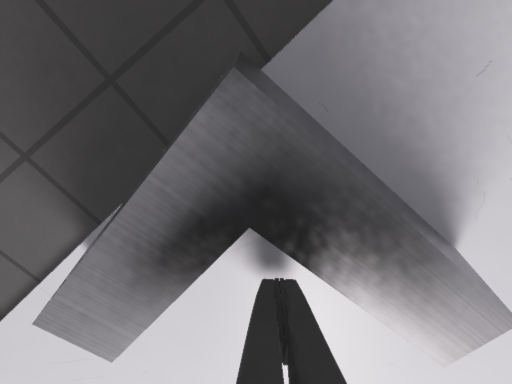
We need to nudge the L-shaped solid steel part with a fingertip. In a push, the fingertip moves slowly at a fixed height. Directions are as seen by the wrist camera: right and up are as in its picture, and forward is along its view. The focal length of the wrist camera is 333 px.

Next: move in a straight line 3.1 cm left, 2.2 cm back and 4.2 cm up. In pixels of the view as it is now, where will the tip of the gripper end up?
(176, 167)

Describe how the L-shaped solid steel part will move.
It slides, and turns clockwise by about 25° (seen from above).
